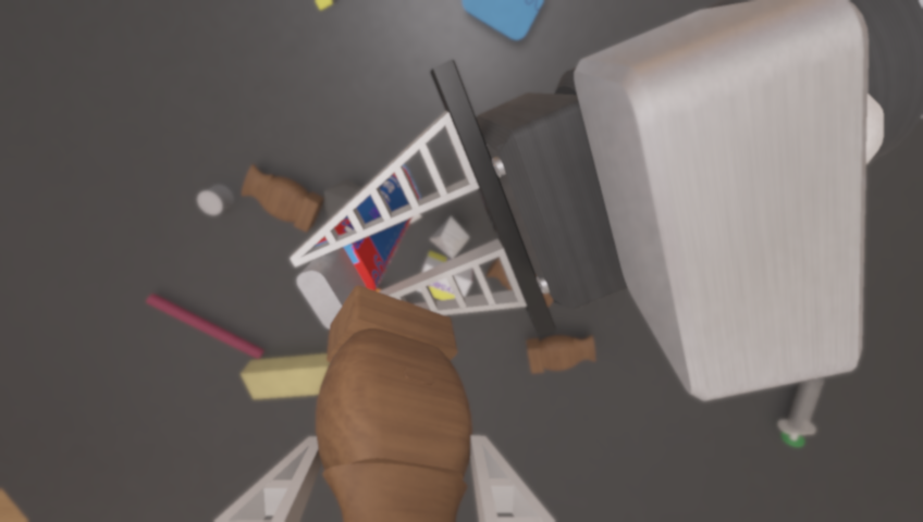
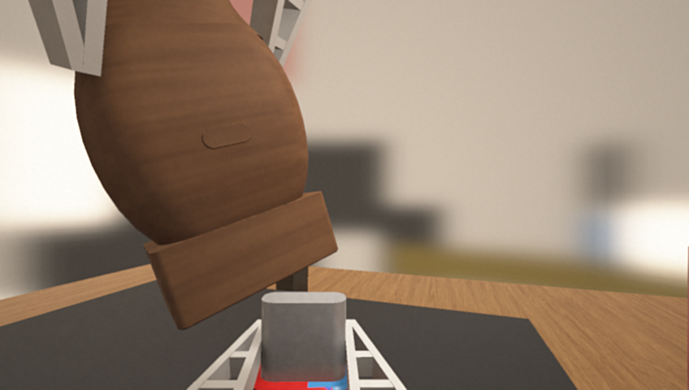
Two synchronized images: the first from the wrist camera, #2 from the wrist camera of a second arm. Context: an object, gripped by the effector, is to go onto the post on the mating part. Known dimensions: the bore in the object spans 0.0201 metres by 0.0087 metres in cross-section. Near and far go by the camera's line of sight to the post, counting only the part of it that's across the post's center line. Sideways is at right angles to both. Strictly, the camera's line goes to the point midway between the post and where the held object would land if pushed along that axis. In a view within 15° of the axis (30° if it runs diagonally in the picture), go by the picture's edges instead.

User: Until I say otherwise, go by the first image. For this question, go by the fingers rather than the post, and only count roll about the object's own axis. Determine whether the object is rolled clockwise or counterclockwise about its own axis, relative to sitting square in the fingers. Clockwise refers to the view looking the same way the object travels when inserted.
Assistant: Clockwise
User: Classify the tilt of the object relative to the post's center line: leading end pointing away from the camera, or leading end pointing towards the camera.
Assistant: Towards
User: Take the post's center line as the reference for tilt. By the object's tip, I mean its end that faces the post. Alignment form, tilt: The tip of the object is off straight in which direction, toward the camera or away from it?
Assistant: The tip is off straight by 3° toward the camera.
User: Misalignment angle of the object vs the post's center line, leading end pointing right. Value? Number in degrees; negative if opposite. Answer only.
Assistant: -18
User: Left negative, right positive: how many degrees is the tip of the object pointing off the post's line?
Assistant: -18°
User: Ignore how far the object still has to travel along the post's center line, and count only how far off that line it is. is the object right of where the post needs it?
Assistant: yes
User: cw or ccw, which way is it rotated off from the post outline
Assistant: ccw
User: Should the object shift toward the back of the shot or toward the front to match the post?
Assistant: Toward the back
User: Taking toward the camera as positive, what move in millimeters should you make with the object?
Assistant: -12.3 mm
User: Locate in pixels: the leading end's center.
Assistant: (392, 321)
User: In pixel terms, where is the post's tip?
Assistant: (323, 301)
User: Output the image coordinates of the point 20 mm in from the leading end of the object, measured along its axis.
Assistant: (395, 389)
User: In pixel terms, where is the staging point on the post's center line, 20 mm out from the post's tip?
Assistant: (292, 347)
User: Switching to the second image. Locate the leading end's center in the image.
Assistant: (255, 276)
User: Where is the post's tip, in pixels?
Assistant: (304, 297)
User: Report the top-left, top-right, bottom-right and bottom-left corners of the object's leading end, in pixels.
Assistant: (165, 304), (299, 243), (341, 250), (179, 333)
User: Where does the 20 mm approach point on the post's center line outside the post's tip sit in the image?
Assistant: (305, 213)
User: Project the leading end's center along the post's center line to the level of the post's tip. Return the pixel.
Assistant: (254, 334)
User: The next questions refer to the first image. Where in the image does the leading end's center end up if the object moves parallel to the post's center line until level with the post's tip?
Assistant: (400, 300)
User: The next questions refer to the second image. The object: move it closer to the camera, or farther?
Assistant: Farther
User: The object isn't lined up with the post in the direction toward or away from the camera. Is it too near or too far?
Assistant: Too near
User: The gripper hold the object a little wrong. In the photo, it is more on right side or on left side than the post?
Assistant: Left side
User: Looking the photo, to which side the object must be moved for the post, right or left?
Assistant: Right
